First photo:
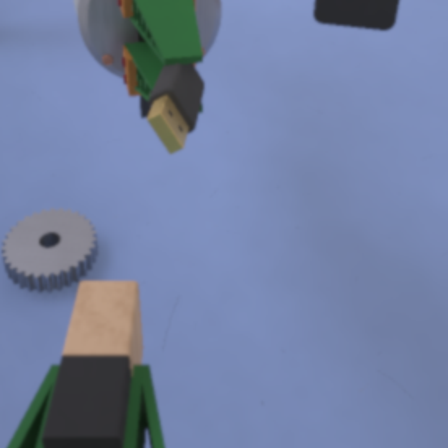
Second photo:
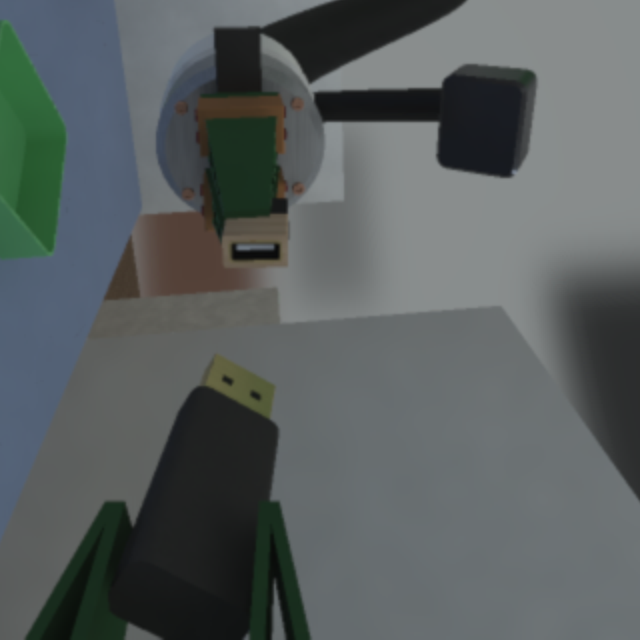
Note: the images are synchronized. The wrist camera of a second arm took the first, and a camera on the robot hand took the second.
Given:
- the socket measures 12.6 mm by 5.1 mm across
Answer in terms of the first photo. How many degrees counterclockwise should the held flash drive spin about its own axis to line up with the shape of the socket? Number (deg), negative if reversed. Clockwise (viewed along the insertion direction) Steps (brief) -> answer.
Across its tip, its midline runs from [153, 116] to [177, 151]
Matched to the socket, that would run from [164, 113] to [165, 154]
So it's rolled about 31° clockwise
So: 31
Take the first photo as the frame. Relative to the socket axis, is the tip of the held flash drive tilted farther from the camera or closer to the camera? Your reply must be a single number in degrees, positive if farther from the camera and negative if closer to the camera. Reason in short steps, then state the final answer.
Tip at [165, 134]
30 mm back along its center line: [180, 90]
If it were straight, that would be at [169, 83]
The difference has a component of 4.9 px farther from the camera
At about 2.85 px/mm, that's 4.9 / 2.85 = 1.7 mm
Its back end leans asin(1.7 / 30) = 3° that way, so its tip points closer to the camera
So: -3
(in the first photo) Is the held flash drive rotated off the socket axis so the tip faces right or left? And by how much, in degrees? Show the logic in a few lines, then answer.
Tip at [165, 134]
30 mm back along its center line: [180, 90]
If it were straight, that would be at [169, 83]
The difference has a component of 10.9 px right
At about 3.18 px/mm, that's 10.9 / 3.18 = 3.4 mm
Its back end leans asin(3.4 / 30) = 7° that way, so its tip points left
So: left, 7°
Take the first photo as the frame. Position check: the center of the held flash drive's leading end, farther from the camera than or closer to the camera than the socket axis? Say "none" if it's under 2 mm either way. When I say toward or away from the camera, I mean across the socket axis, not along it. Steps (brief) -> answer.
The first photo: tip at [165, 134], socket at [112, 317]
The second photo: tip at [240, 378], socket at [255, 251]
Let g be the gap along the axis, d the offset away from the first photo's camera, and s the offset to the right in the first photo
s ≈ 5.9 mm
In the first photo it looks 45.7 mm out along the axis: 0.78 g - 0.63 d + 0.02 s = 45.7
In the second photo it looks -0.3 mm across the axis (right is positive): -0.96 d - 0.27 s = -0.3
Solving: g = 57.4 mm, d = -1.3 mm
So: none
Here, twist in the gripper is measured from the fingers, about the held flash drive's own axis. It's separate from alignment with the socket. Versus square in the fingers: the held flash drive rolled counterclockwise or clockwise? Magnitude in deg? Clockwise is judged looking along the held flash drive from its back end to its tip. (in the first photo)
clockwise, 31°
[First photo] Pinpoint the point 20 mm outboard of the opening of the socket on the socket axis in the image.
[126, 234]
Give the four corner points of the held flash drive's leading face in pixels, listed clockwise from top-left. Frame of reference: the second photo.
[216, 352], [276, 385], [263, 404], [203, 371]
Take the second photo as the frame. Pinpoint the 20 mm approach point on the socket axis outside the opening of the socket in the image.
[251, 292]
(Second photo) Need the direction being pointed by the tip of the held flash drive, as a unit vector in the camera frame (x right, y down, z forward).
[0.05, -0.26, 0.96]
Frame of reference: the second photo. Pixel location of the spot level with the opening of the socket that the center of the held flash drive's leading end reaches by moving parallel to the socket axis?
[256, 230]
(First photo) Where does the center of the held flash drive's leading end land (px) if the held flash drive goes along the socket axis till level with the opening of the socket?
[148, 315]
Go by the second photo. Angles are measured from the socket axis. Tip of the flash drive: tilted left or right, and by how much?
Right by 5°
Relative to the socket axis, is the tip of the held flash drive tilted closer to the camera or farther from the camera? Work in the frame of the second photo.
farther
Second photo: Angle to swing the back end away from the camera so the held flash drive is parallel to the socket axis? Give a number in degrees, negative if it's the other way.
5
